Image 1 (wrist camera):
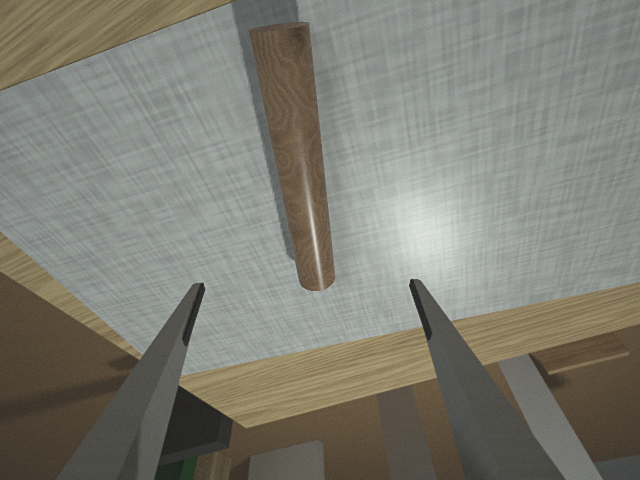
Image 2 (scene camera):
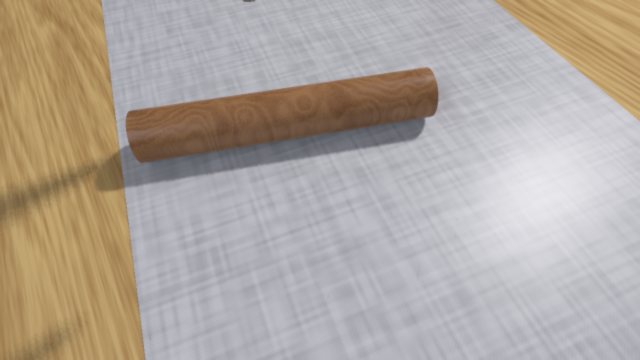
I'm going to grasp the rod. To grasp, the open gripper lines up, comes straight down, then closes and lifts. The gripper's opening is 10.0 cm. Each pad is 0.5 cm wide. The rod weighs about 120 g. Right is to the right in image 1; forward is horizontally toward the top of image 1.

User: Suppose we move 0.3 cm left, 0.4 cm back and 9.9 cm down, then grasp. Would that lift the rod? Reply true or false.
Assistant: false

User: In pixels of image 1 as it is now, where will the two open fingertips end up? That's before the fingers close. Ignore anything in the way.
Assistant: (233, 189) and (370, 188)
